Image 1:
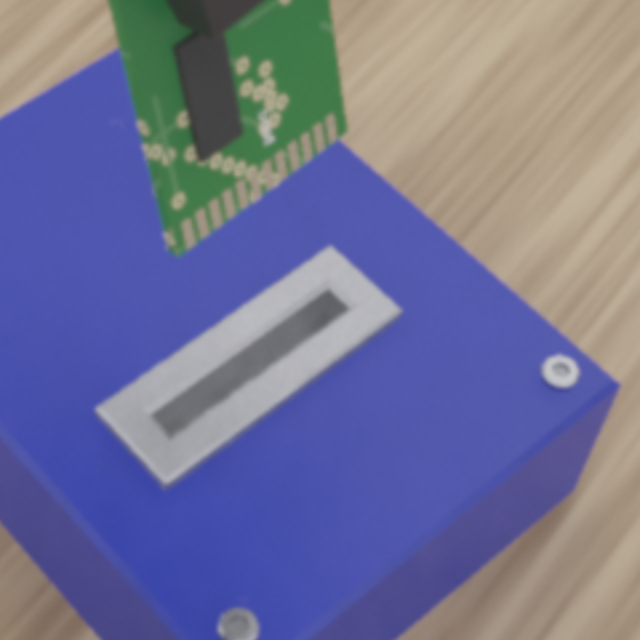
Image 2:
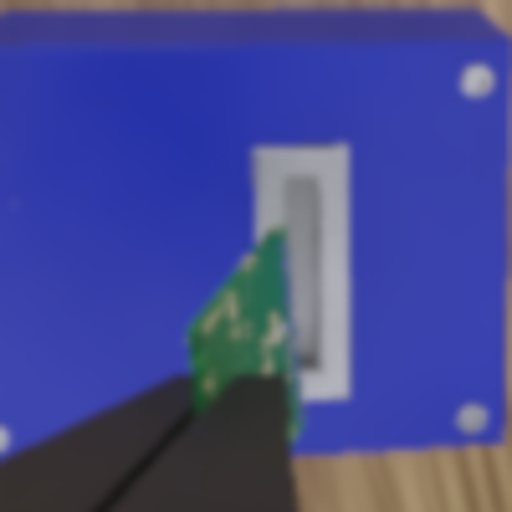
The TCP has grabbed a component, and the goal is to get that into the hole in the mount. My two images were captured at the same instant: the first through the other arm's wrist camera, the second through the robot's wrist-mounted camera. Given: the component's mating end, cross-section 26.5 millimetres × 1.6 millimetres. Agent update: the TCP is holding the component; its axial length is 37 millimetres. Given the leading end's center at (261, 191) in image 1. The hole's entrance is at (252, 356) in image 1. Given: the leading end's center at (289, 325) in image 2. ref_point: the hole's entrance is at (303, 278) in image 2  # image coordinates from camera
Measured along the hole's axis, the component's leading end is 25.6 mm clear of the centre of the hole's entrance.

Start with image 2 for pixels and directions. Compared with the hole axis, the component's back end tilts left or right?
left

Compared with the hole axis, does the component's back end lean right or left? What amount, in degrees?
left, 17°

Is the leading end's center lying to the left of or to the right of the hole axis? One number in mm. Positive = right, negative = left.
-3

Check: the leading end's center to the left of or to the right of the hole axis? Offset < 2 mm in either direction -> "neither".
left

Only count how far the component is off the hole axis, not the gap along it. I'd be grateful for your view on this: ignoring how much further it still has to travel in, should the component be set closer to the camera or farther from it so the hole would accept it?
farther

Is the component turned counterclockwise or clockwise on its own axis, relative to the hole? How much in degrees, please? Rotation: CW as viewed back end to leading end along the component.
counterclockwise, 4°

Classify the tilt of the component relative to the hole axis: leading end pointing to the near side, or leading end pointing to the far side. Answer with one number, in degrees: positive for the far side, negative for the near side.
4

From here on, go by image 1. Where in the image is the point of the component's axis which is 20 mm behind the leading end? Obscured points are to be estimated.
(232, 37)

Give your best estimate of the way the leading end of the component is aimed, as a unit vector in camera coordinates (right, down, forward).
[0.17, 0.74, 0.65]

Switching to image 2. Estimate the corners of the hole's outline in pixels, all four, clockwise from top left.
(288, 181), (316, 180), (319, 371), (292, 372)

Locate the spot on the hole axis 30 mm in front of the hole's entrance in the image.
(324, 358)

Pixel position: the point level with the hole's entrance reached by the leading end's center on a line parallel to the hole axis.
(275, 259)

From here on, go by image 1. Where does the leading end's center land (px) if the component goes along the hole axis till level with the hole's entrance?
(249, 322)

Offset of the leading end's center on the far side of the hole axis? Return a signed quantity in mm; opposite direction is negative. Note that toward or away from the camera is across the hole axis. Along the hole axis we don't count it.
5

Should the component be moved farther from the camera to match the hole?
No

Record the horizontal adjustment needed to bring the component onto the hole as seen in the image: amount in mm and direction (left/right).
1 mm right
